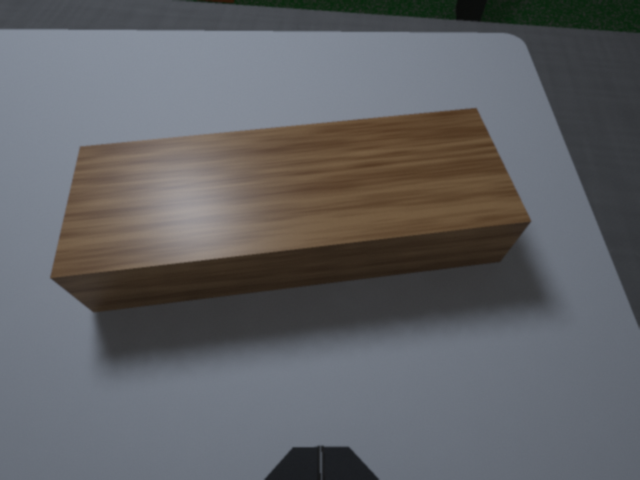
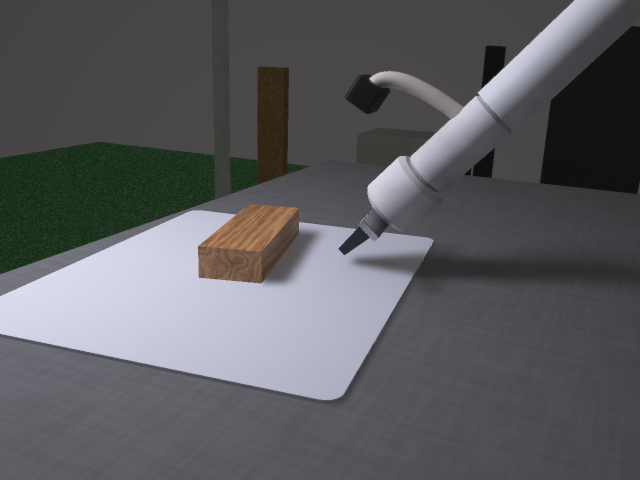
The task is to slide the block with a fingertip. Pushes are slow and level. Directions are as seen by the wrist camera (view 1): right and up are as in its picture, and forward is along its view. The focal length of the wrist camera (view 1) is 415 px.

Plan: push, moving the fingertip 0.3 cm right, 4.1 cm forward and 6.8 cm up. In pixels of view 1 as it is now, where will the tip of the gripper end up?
(327, 222)

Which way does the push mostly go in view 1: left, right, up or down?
up

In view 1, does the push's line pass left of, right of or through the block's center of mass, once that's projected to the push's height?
Right of it

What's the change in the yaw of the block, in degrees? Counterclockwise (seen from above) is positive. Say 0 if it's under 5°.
9

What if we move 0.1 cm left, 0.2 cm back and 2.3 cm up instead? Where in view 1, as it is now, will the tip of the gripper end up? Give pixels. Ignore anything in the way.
(318, 379)
